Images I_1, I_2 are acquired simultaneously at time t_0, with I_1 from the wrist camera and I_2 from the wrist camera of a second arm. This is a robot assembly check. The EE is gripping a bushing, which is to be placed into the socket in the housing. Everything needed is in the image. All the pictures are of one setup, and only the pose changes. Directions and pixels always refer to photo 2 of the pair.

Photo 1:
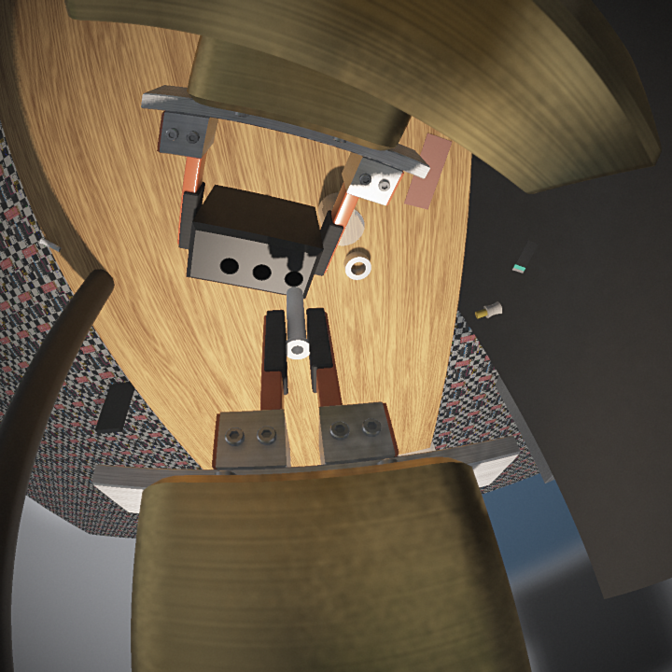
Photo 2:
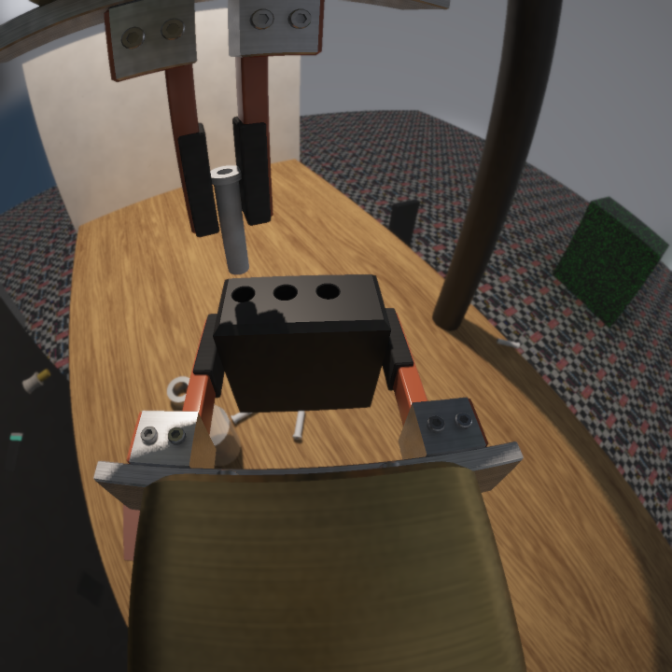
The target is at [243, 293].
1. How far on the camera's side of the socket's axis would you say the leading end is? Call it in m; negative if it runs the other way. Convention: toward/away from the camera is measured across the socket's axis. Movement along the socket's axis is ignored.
0.0000
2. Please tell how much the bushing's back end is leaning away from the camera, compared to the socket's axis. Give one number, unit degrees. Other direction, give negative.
0
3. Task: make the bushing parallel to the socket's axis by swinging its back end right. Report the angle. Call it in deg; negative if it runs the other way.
0
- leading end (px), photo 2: [238, 268]
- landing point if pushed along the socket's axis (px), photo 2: [243, 293]

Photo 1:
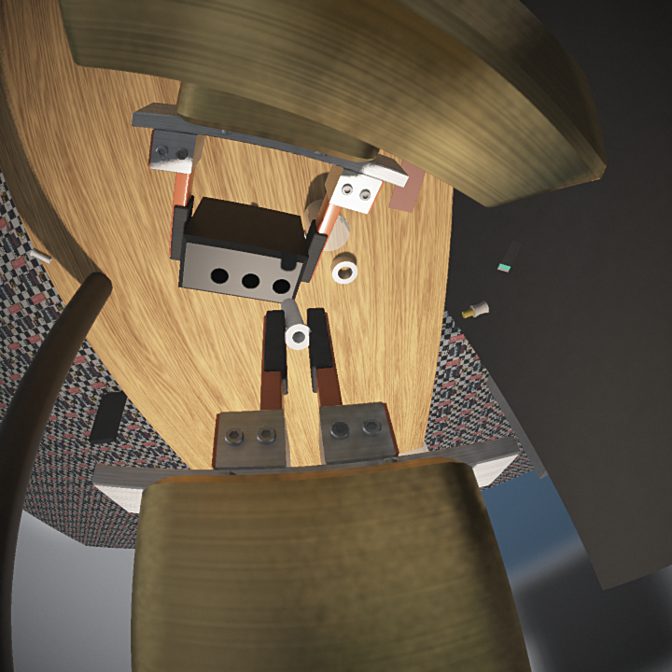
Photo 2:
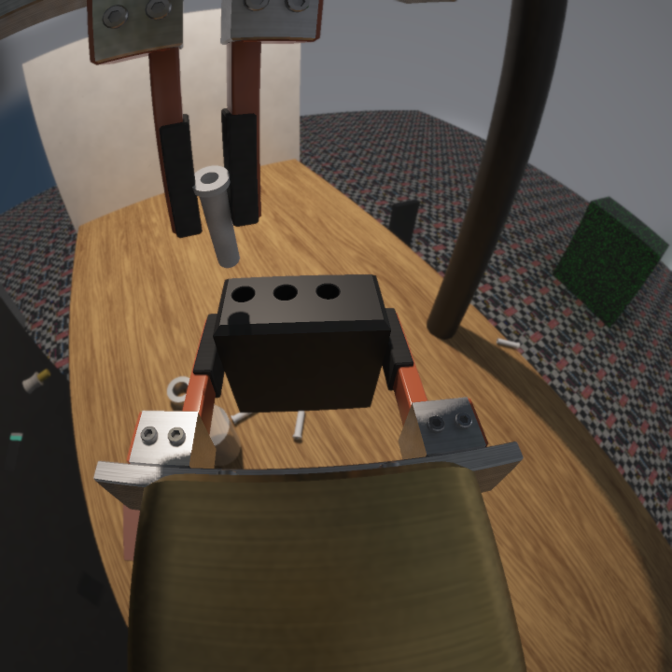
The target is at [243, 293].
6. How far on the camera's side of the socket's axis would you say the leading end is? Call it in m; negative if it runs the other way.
0.0006
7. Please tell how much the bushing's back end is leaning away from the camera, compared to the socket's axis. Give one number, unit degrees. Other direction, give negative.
-18
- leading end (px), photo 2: [228, 258]
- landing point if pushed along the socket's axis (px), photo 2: [236, 296]

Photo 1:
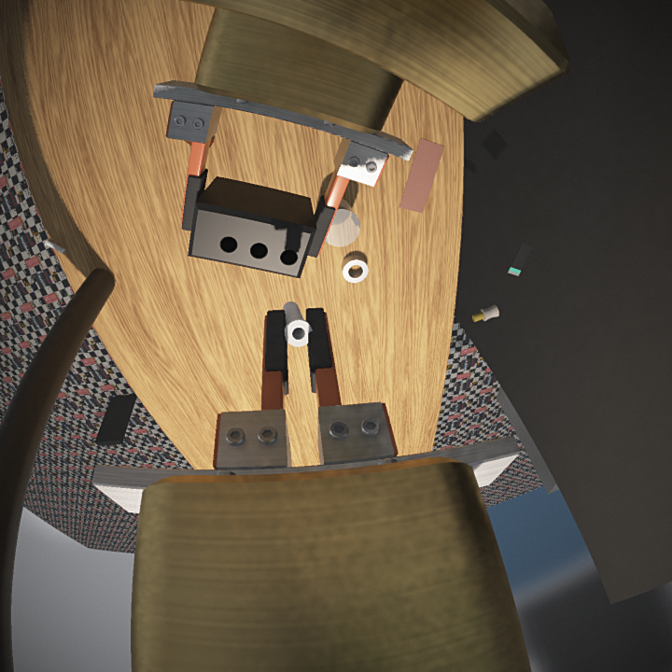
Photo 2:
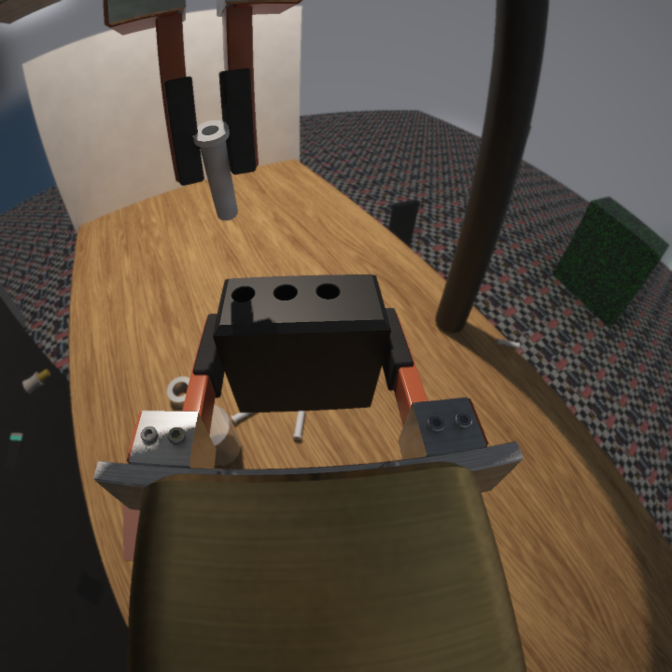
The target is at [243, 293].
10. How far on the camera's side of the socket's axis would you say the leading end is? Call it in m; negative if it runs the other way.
-0.0117
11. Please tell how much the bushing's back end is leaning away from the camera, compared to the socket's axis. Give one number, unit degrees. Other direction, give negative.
-21
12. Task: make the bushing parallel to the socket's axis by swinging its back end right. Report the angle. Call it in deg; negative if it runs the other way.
3
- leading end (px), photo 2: [227, 212]
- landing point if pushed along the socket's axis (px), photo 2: [237, 273]

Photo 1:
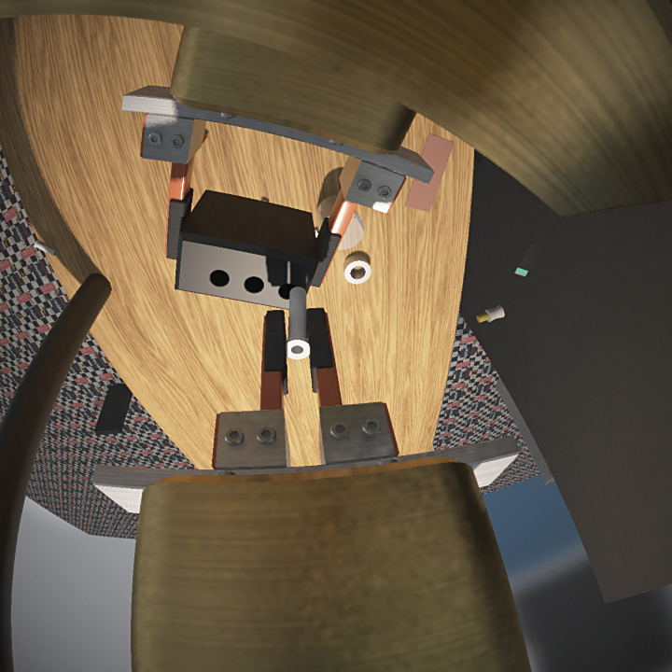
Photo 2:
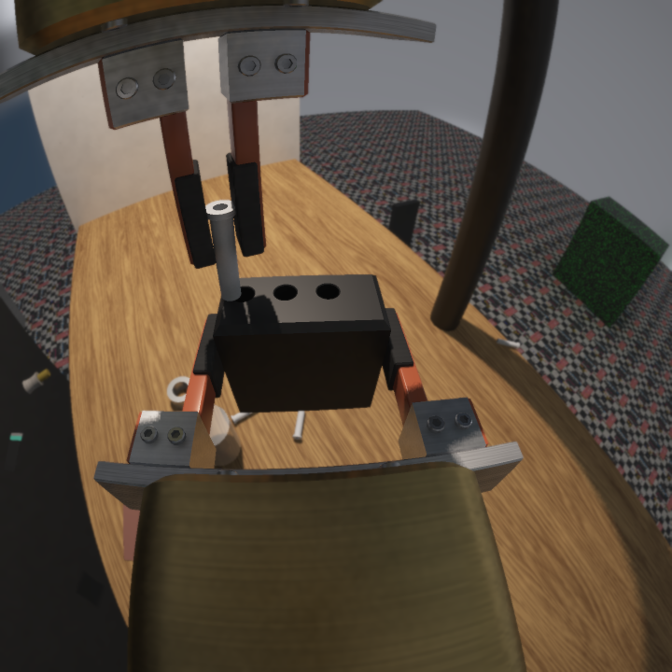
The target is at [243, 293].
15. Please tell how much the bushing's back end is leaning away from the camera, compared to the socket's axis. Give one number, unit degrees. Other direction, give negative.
0
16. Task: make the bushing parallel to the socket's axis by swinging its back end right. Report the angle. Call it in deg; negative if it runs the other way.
-3
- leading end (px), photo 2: [231, 294]
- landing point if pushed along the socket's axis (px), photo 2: [231, 294]

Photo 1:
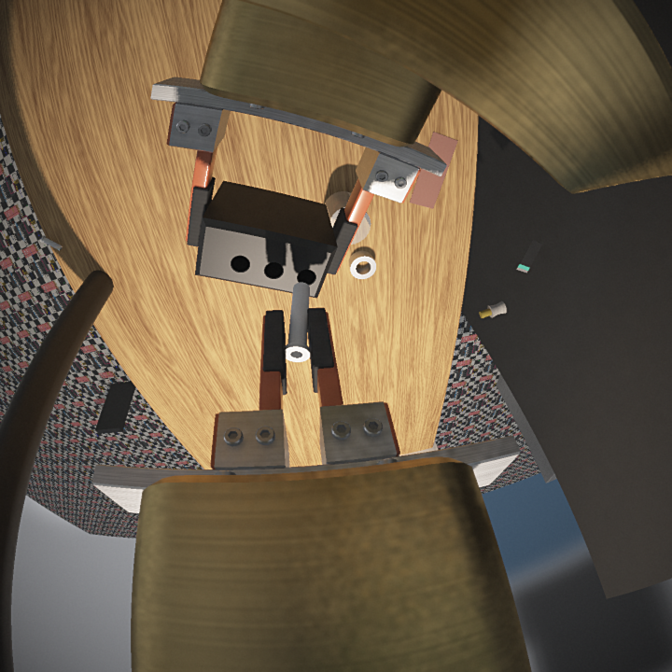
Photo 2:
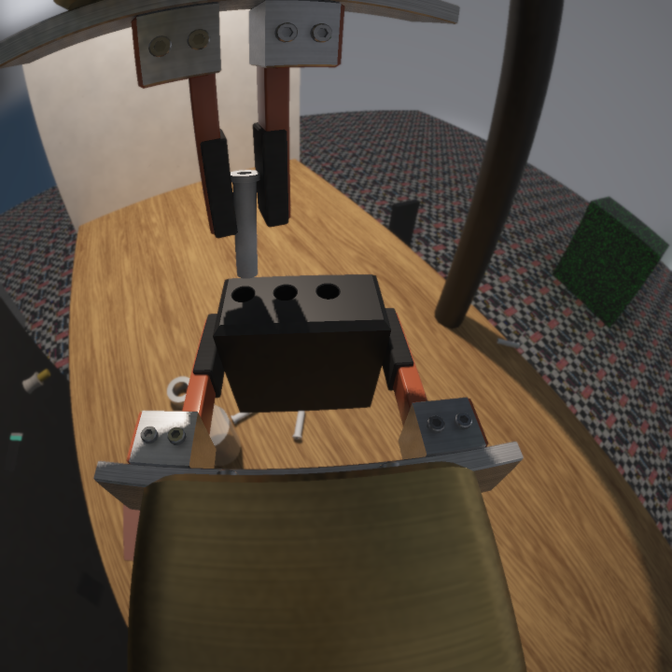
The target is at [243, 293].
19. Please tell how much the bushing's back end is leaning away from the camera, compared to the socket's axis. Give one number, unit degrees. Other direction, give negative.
10
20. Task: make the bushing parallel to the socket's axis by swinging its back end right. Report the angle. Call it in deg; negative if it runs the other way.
-5
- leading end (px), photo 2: [247, 273]
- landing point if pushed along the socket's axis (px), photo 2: [250, 292]

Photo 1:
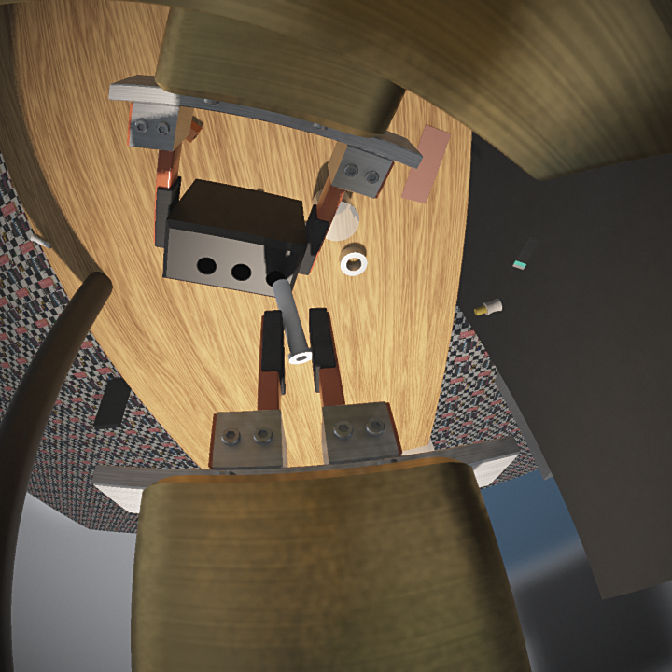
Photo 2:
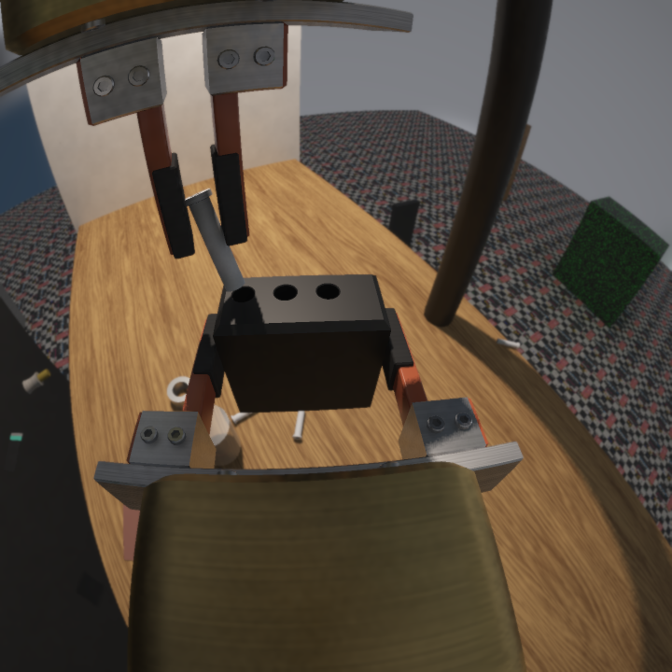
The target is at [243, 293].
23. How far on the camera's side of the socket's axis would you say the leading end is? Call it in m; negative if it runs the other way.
0.0002
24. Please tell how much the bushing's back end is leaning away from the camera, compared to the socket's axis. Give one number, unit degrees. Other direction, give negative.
19
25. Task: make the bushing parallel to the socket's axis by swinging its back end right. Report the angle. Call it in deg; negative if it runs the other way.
13
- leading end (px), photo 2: [235, 286]
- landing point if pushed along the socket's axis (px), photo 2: [237, 295]
